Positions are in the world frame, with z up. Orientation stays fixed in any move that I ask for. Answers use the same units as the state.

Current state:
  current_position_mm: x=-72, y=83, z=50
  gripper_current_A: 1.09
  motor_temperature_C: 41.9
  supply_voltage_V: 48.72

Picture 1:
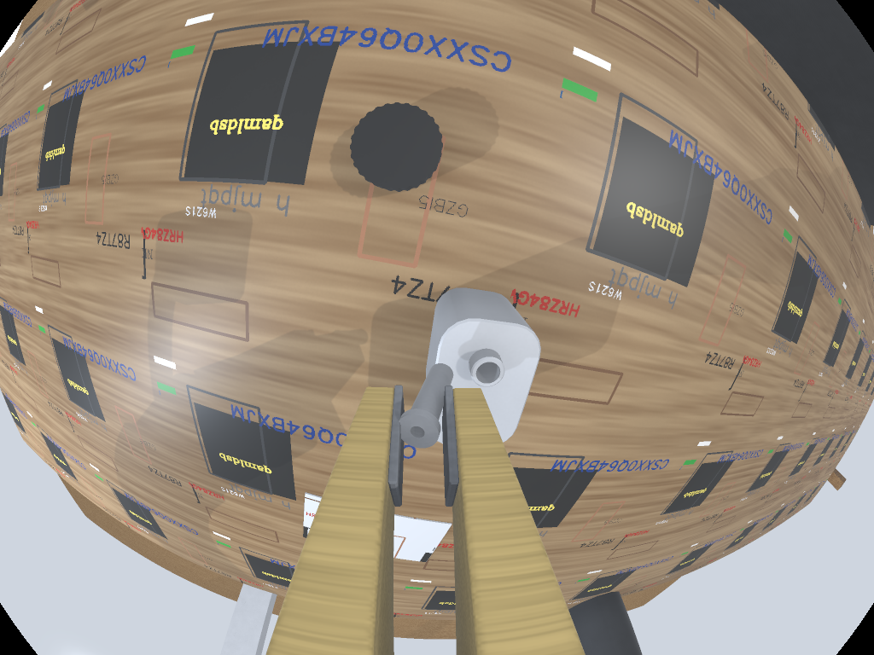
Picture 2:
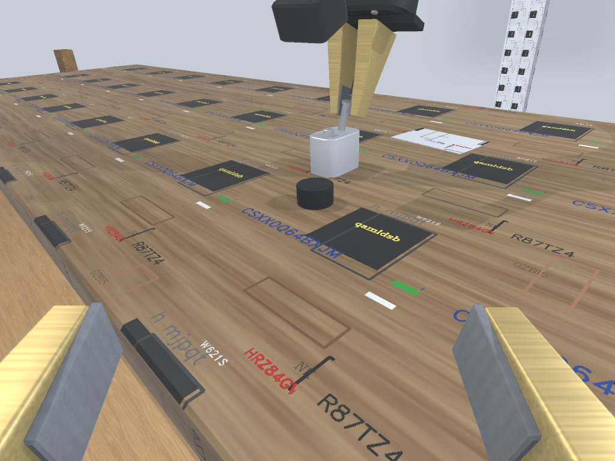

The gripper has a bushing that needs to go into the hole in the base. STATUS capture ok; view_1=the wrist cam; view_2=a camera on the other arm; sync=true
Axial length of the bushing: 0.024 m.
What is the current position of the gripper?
x=-72, y=83, z=50

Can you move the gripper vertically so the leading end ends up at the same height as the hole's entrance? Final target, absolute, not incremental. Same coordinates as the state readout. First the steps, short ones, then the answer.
Now at x=-72, y=83, z=50
Move by x=0, y=0, z=-1
x: -72 + 0 = -72
y: 83 + 0 = 83
z: 50 - 1 = 49
Answer: x=-72, y=83, z=49
